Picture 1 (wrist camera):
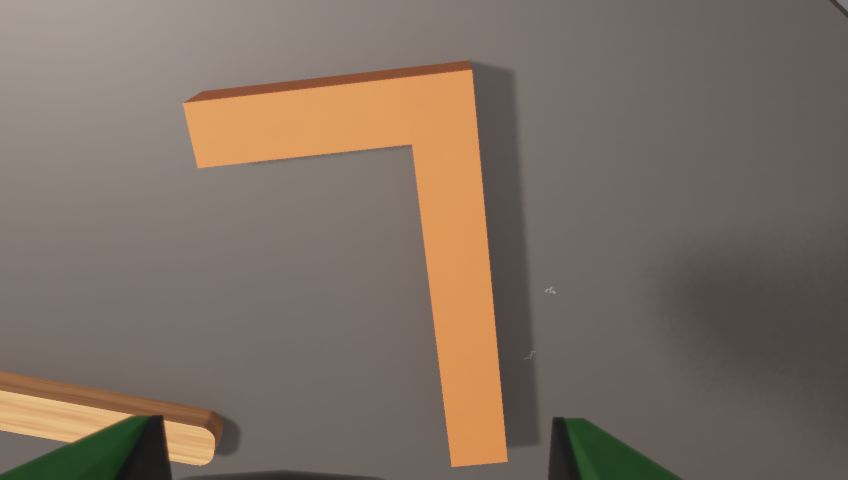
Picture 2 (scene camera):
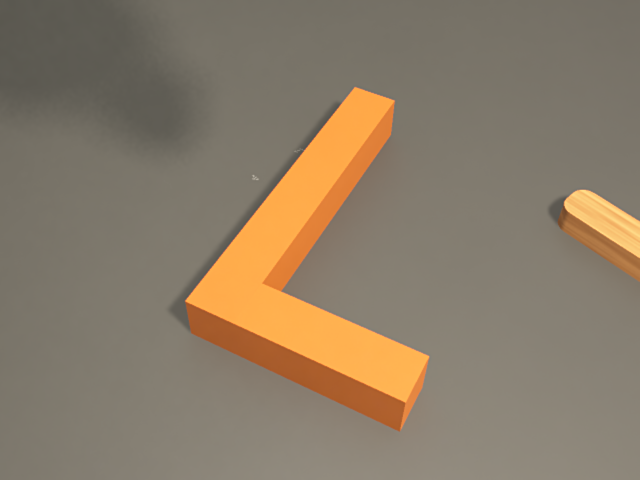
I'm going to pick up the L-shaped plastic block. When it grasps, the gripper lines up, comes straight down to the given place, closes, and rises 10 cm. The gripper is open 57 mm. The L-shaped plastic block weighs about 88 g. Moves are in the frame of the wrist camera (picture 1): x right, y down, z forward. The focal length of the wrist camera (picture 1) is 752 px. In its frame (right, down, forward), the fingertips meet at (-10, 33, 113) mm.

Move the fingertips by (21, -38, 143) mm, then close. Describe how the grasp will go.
It's held firmly, and lifts cleanly.

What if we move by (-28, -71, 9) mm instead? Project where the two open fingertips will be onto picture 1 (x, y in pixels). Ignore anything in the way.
(19, 7) and (368, 8)
